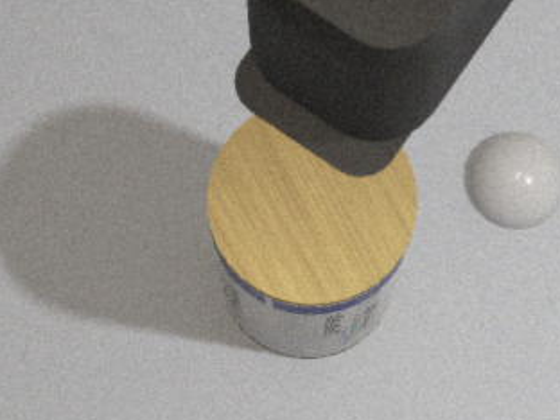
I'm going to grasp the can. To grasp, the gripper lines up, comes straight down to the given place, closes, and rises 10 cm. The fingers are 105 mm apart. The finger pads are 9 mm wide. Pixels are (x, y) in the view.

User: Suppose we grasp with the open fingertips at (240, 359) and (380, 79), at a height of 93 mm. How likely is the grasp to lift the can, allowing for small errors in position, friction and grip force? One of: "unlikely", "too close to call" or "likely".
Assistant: likely
